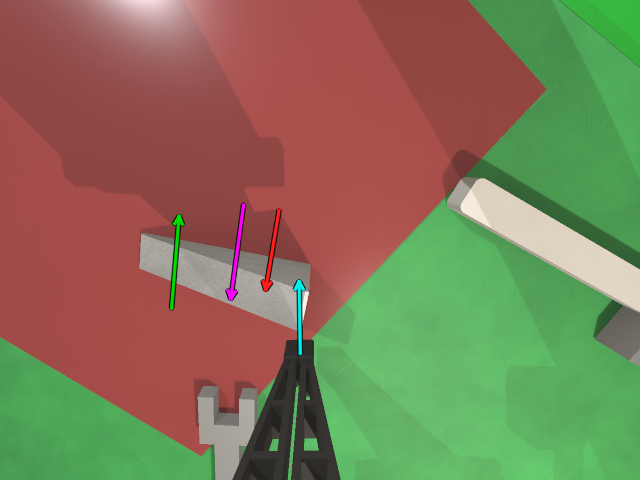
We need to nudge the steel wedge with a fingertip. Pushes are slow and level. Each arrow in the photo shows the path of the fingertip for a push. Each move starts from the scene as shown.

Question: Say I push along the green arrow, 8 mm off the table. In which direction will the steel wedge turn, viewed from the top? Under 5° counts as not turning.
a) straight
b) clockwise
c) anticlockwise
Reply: b

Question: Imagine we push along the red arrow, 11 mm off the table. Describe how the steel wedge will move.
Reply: It slides, and turns clockwise by about 25° (seen from above).
